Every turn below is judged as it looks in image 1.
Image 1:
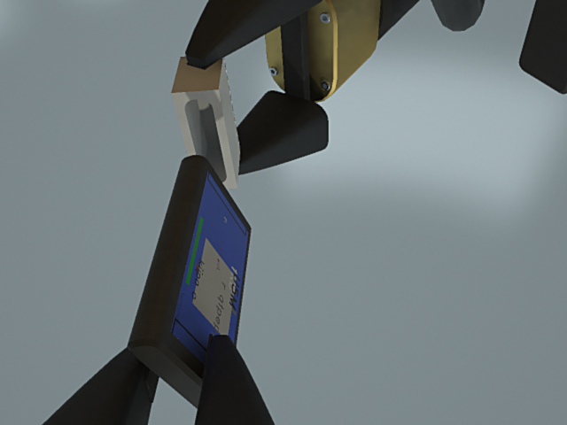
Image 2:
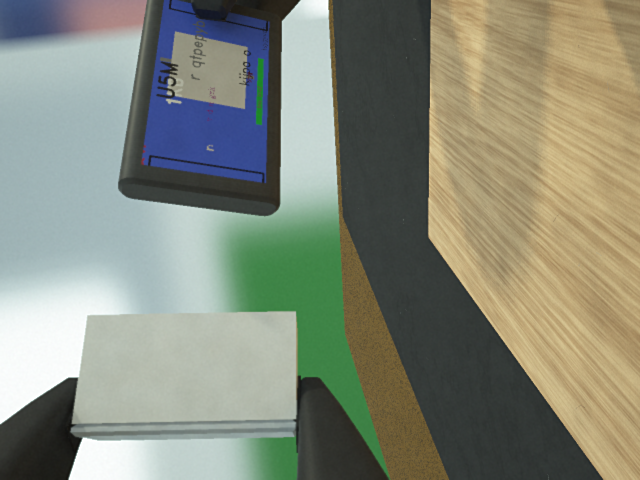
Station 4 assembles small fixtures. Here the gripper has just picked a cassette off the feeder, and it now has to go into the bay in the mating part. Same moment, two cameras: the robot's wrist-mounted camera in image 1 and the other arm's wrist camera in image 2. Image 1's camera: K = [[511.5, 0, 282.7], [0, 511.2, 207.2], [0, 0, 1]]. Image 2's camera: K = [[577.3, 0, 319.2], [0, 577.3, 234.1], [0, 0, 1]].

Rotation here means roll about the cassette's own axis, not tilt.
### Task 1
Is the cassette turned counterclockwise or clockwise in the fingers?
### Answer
Counterclockwise
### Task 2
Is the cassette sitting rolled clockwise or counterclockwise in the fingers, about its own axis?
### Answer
Counterclockwise
